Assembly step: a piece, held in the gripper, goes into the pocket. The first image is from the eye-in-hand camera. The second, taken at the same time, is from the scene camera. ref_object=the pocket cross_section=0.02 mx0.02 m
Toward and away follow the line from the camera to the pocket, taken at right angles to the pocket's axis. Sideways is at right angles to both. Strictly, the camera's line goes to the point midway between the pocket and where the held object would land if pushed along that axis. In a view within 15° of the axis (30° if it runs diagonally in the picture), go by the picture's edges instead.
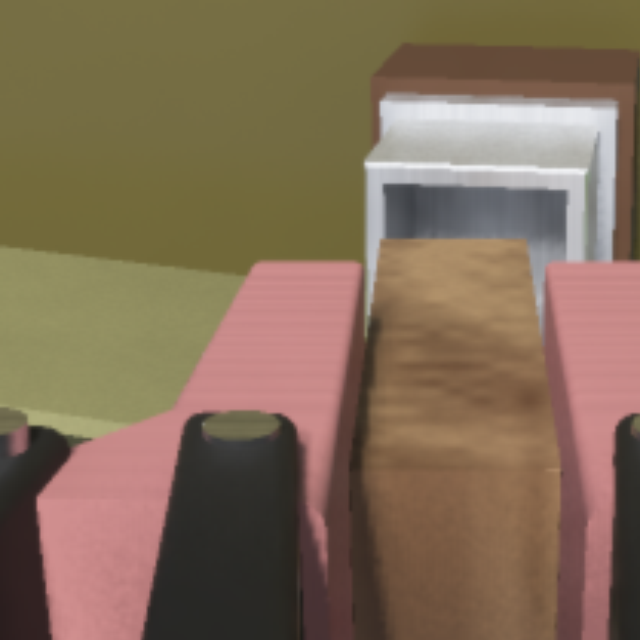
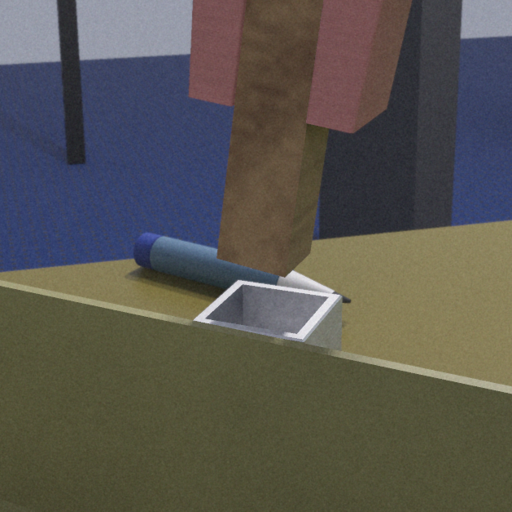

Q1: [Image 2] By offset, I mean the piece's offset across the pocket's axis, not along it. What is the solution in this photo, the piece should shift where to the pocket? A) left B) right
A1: B
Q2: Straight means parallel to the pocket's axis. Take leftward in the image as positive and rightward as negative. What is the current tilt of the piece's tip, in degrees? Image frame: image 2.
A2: 7°
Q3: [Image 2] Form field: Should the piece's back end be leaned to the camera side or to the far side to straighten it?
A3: The back end should be leaned 3° to the far side.
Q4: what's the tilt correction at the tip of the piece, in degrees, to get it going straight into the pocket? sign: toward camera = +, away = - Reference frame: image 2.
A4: +3°
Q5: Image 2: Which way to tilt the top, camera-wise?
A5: Away from the camera.
